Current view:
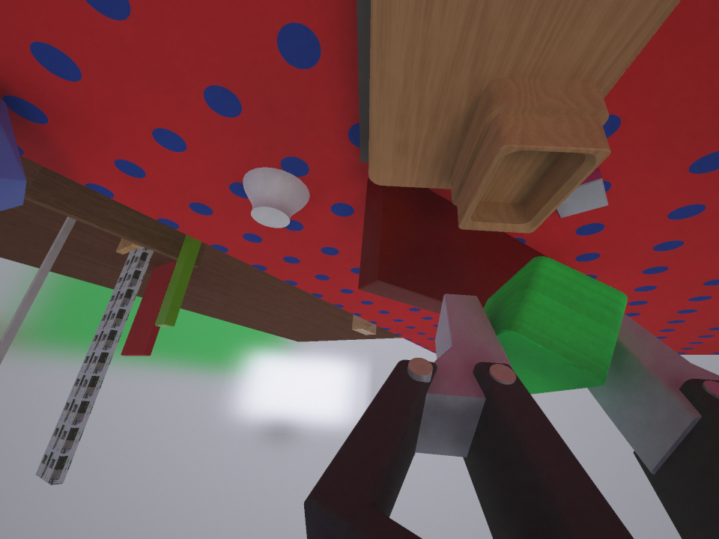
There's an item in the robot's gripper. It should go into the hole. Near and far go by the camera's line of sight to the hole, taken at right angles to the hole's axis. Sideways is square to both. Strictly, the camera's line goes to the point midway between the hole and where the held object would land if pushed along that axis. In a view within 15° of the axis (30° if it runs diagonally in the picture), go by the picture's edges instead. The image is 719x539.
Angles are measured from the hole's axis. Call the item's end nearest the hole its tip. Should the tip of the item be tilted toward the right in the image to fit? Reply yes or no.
no
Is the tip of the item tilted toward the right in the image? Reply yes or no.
yes
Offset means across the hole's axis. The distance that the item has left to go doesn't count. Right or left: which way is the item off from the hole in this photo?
It's off to the right.
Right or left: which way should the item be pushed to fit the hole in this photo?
It should be pushed to the left.
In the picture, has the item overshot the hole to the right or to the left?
It has overshot to the right.
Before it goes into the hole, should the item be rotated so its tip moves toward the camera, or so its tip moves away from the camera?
It should be rotated so its tip moves toward the camera.
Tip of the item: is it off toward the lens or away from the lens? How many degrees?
Away from the lens, 16°
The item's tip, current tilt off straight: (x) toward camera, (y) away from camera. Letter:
y
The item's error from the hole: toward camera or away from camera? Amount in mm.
Away from camera, 1 mm.
